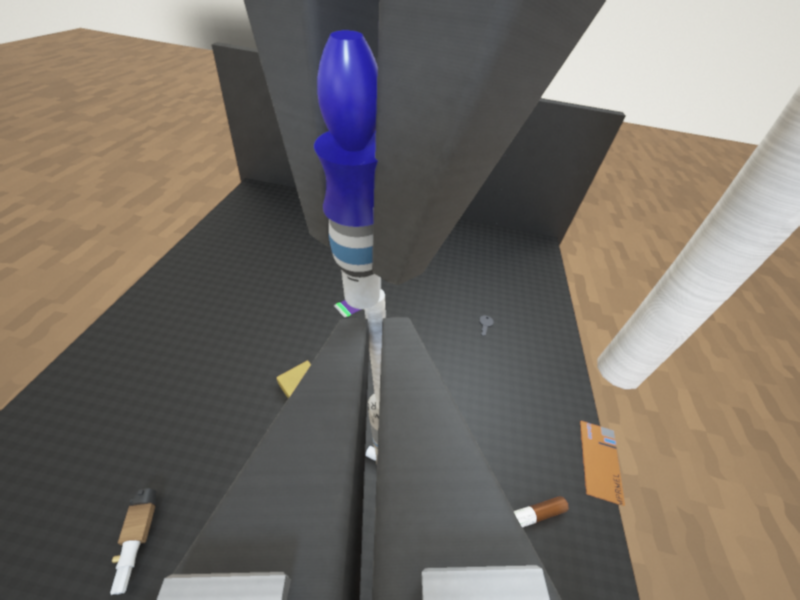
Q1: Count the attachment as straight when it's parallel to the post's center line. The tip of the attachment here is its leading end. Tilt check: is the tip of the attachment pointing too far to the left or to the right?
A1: left
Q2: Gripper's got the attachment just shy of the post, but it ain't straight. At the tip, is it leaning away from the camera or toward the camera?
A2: Away
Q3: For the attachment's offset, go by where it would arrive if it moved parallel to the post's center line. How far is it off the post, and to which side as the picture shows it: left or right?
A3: 3.2 mm to the left
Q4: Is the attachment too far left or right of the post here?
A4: left
